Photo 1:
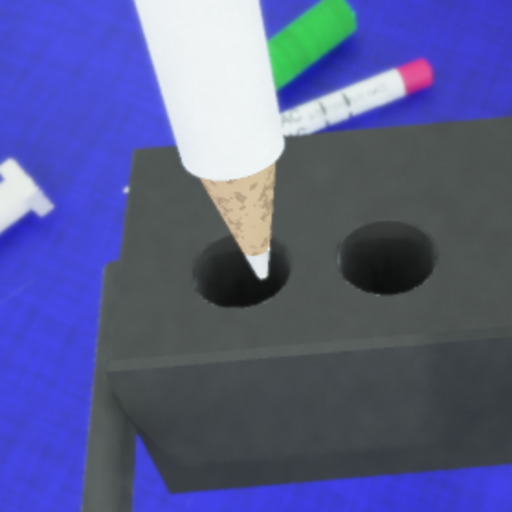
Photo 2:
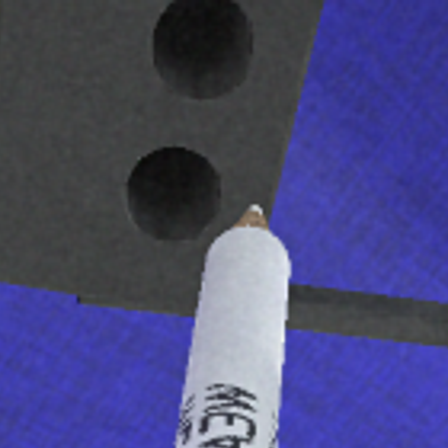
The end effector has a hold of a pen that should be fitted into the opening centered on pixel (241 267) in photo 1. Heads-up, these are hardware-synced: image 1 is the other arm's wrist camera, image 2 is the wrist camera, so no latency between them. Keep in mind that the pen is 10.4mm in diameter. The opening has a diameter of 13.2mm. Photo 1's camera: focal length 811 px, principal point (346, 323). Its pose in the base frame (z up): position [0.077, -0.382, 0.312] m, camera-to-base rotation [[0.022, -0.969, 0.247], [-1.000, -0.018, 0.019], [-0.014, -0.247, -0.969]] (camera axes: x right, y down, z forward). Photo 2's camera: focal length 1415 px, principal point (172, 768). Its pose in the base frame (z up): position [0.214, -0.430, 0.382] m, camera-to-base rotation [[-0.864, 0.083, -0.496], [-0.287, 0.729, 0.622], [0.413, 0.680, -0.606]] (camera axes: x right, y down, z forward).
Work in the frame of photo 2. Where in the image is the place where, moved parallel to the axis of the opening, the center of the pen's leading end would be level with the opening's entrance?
(248, 179)
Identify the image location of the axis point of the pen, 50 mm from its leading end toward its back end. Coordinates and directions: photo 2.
(230, 403)
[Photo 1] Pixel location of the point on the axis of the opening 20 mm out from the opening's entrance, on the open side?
(214, 153)
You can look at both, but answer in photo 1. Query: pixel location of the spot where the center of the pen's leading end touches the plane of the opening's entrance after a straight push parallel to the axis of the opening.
(272, 323)
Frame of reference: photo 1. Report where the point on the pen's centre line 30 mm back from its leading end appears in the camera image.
(205, 32)
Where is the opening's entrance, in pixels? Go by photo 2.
(173, 196)
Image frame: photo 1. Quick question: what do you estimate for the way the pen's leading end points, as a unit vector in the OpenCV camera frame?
[0.10, 0.69, 0.72]
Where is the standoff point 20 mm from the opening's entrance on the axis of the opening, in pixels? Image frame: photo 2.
(180, 259)
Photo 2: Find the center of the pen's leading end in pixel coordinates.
(254, 208)
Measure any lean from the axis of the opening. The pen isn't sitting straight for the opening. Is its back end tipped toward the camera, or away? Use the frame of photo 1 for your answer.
Away
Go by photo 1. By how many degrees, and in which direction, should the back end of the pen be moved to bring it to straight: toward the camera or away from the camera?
8°, toward the camera
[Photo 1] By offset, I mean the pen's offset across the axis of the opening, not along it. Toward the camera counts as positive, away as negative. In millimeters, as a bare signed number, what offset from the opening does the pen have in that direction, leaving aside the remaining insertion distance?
10.3
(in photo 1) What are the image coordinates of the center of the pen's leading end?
(262, 275)
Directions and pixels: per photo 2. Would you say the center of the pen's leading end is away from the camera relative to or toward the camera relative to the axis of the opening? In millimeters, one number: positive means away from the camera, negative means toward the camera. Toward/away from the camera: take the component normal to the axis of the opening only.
-0.1
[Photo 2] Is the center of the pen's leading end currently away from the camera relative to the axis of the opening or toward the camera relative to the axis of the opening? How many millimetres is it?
toward, 0.1 mm
